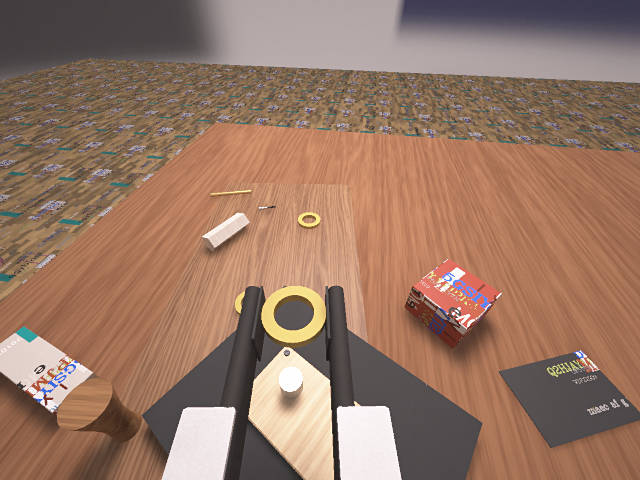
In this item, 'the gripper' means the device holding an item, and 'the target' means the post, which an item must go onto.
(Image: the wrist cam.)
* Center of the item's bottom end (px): x=294, y=317
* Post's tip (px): x=290, y=378
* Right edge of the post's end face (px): x=302, y=376
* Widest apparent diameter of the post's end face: 25 px
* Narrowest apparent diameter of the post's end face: 23 px
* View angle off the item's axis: 31°
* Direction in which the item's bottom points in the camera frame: [-0.01, 0.74, 0.68]
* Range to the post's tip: 22.0 cm
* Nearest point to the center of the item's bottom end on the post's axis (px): x=281, y=312
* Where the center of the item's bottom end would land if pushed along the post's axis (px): x=300, y=383
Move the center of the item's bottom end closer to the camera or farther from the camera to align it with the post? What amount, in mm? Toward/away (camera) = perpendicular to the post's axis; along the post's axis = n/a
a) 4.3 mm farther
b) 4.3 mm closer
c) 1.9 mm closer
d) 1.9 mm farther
a
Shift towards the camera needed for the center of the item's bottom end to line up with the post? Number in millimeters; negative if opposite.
-4.3
